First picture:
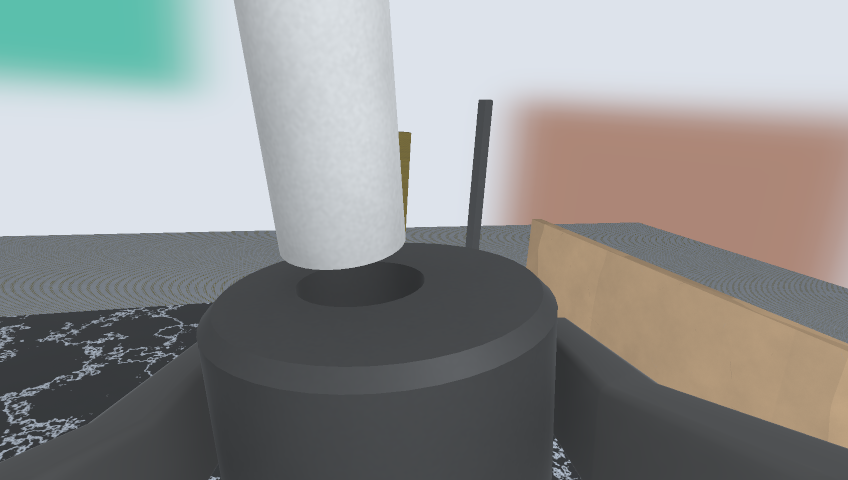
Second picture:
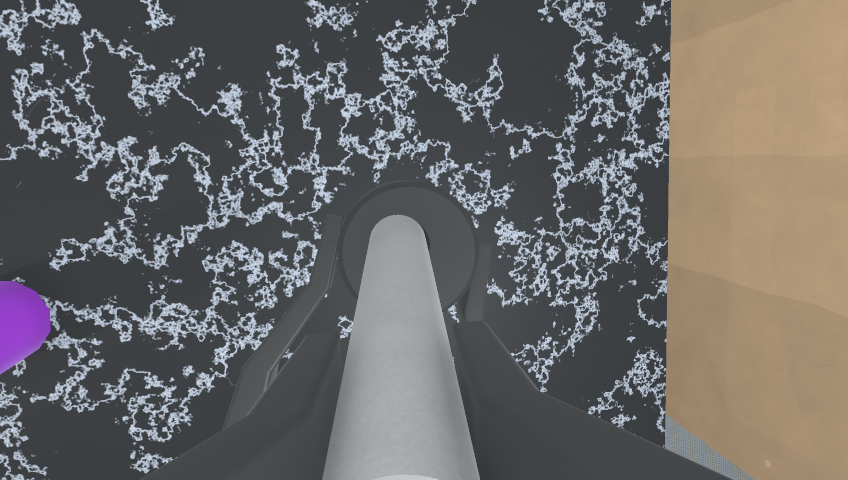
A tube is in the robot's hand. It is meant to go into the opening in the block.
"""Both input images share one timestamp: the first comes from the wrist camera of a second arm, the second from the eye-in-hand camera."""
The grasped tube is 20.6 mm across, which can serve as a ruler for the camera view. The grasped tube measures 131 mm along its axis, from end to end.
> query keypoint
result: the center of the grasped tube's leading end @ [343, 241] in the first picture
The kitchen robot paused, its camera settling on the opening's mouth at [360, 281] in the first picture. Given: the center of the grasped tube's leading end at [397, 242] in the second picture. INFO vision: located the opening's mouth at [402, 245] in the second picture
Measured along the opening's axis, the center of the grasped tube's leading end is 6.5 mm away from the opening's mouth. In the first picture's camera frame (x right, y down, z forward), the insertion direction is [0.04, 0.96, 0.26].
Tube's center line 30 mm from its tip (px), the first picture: [319, 46]
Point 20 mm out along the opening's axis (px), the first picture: [351, 159]
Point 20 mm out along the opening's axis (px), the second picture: [405, 254]
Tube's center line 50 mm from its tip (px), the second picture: [398, 291]
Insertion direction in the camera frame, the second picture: [-0.10, -0.13, 0.99]
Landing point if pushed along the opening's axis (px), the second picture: [396, 239]
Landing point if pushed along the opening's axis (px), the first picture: [346, 278]
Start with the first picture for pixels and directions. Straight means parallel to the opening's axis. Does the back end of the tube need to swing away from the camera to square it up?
Yes
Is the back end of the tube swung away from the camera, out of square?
No
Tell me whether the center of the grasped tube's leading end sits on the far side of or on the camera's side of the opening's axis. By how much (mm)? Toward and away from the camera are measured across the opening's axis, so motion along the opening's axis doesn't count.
Far side, 2.1 mm
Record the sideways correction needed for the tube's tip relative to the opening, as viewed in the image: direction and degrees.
Left, 2°
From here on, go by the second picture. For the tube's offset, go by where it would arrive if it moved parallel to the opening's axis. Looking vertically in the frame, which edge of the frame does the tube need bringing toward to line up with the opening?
The bottom edge
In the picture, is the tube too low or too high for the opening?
It's too high in the picture.
